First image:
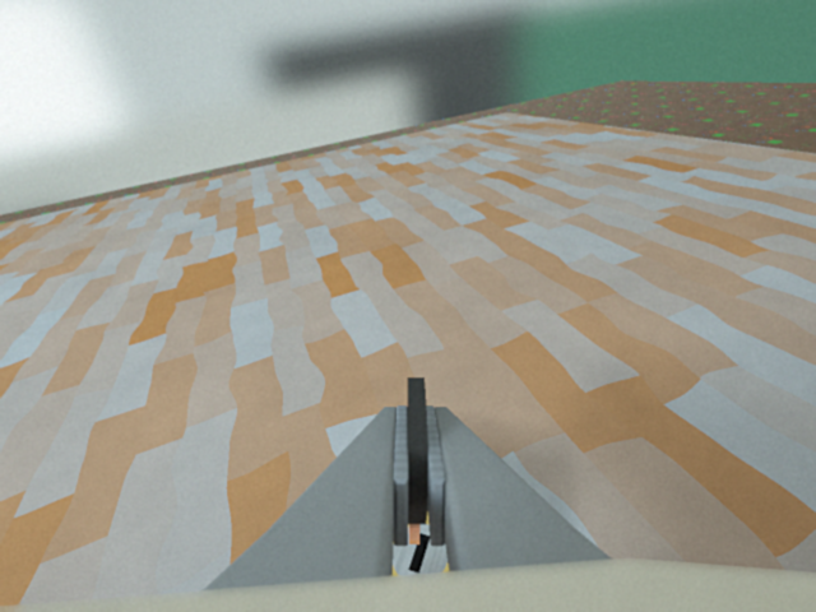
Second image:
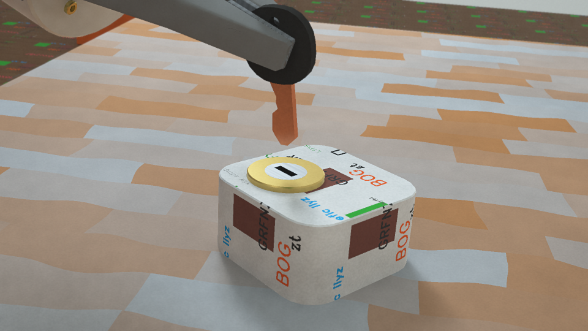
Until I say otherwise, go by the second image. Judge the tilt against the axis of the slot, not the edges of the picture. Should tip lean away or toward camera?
toward
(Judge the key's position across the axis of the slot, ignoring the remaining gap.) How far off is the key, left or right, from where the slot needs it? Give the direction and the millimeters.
1 mm left
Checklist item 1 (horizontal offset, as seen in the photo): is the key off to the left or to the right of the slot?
Left
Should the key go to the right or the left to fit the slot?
It should go to the right.
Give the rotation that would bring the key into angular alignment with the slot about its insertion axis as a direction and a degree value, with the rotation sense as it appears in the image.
clockwise 21 deg
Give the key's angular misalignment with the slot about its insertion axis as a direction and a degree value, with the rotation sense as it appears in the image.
anticlockwise 21 deg
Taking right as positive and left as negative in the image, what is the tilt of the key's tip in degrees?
7°
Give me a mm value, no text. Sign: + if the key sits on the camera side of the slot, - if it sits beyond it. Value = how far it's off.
-1
